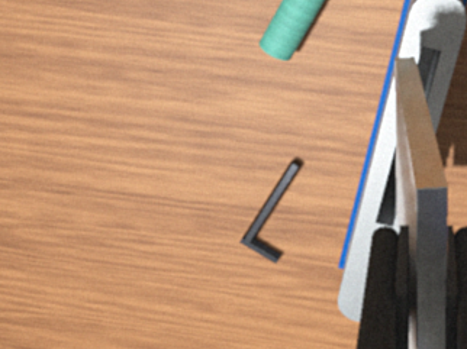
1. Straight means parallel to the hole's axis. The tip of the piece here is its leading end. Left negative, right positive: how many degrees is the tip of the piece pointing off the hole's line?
-6°
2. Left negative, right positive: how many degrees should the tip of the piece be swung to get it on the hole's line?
6°
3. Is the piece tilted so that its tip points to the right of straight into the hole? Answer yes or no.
no
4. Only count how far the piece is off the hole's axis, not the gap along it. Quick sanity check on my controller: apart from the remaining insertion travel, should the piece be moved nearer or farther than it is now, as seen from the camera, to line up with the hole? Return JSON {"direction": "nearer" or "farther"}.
{"direction": "farther"}
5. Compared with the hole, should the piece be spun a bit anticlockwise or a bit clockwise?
clockwise
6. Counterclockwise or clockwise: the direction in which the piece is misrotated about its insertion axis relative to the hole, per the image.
counterclockwise
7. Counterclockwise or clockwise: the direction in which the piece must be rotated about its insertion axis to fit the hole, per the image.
clockwise
